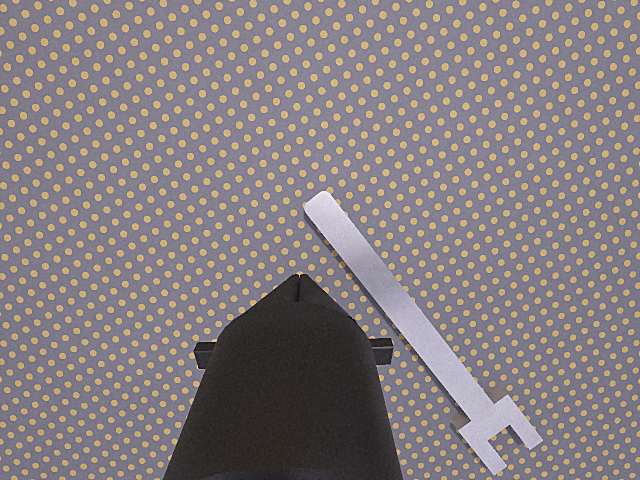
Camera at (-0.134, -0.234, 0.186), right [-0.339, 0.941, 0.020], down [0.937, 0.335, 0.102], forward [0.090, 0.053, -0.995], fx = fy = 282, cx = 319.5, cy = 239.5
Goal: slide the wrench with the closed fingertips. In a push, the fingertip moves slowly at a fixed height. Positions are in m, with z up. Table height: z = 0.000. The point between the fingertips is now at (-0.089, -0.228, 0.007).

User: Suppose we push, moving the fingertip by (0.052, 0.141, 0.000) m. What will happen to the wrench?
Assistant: It slides along with almost no turn.

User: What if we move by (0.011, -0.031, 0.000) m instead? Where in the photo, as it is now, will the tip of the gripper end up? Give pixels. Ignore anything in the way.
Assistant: (248, 280)

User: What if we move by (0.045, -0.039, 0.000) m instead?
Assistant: (221, 324)

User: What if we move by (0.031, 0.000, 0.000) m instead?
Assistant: (284, 323)

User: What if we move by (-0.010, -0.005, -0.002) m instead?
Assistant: (298, 263)

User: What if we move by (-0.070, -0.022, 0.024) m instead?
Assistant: (302, 156)

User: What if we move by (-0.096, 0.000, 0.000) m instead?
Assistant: (351, 136)
